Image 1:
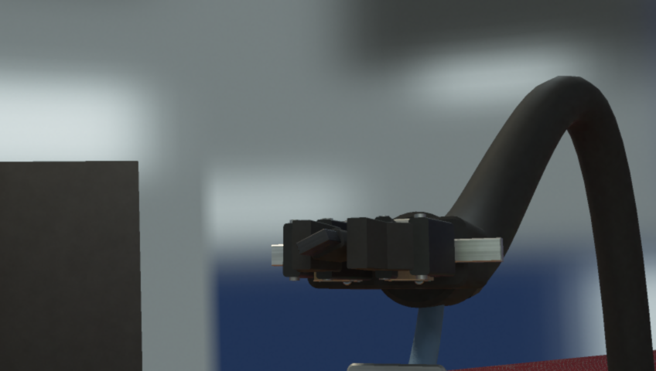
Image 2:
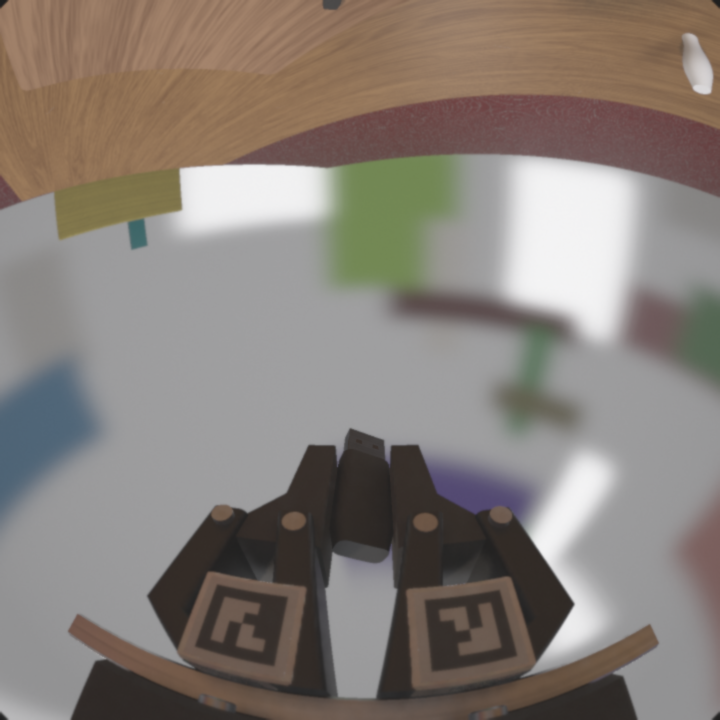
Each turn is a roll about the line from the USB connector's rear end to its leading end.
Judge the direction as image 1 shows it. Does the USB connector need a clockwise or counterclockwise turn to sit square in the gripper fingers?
clockwise
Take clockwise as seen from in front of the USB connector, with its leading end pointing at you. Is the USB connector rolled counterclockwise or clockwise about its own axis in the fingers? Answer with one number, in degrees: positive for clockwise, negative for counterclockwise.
-24
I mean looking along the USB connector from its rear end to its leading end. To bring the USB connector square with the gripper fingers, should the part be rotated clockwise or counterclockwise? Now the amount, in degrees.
counterclockwise, 24 degrees
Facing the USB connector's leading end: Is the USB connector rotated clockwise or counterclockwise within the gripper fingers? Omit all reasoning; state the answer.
counterclockwise
